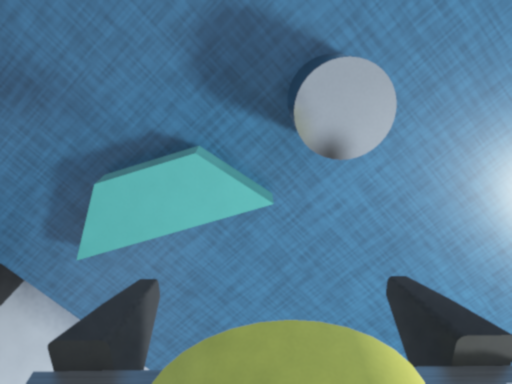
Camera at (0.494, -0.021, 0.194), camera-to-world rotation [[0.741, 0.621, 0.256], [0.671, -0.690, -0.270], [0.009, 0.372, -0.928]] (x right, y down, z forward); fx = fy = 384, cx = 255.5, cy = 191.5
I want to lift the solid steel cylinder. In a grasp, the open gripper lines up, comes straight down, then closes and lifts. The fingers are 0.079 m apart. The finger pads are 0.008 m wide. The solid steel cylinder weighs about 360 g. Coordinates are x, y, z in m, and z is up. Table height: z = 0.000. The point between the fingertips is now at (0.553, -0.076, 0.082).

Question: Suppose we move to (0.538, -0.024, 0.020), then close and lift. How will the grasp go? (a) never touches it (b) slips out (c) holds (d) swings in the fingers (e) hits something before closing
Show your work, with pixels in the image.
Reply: Open fingertips: (234, 114) and (409, 113)
Their height above the table: 0.020 m
Way in: clear.
The fingers overlap it by 0.013 m from their tips.
Width at the pads: 0.042 m
Once gripped, the pads press on it head-on.
Weight: about 360 g
Center of mass: (337, 104), 0.004 m horizontally from the middle of where it's gripped
The pads can hold that.
Answer: c

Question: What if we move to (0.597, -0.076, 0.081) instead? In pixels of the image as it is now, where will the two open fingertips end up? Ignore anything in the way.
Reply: (254, 352) and (462, 349)

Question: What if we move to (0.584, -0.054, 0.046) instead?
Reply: (265, 246) and (444, 244)

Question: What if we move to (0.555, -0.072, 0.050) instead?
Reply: (186, 239) and (373, 237)

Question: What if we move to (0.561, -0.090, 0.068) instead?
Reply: (163, 300) and (362, 298)

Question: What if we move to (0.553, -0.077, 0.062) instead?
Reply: (169, 258) and (367, 256)

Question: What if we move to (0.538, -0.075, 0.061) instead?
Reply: (143, 233) and (347, 231)
